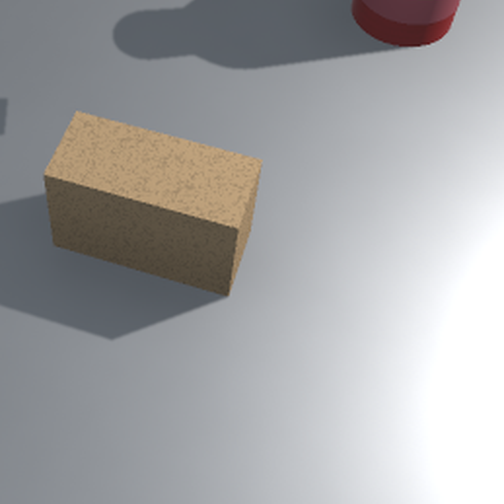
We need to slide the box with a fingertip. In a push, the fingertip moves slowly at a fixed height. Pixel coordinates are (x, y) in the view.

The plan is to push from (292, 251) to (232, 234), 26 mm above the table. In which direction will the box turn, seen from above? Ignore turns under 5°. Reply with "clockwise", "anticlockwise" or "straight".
straight
